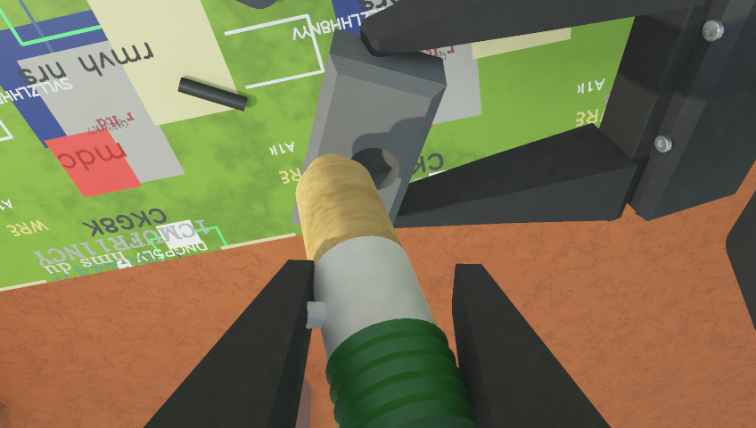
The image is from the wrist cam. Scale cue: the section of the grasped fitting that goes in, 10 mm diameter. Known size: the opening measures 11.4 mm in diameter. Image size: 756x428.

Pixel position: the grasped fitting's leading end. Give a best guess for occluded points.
(329, 173)
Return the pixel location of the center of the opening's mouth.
(373, 169)
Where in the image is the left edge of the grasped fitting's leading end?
(306, 174)
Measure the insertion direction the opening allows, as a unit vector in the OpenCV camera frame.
[0.03, -0.63, 0.78]
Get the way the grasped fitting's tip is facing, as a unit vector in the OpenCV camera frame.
[-0.24, -0.60, 0.76]
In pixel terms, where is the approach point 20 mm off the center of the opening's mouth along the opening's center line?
(370, 227)
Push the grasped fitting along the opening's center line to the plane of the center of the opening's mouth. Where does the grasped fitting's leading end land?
(332, 156)
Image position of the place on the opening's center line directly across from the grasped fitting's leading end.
(372, 186)
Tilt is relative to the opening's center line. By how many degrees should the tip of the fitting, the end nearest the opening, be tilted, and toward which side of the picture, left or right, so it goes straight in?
15° to the right
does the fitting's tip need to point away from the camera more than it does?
no
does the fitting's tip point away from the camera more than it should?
yes
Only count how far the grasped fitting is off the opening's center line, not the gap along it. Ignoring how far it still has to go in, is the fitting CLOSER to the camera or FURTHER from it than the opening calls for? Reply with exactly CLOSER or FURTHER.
CLOSER
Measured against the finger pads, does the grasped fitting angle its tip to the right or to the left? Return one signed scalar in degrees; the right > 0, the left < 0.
-15
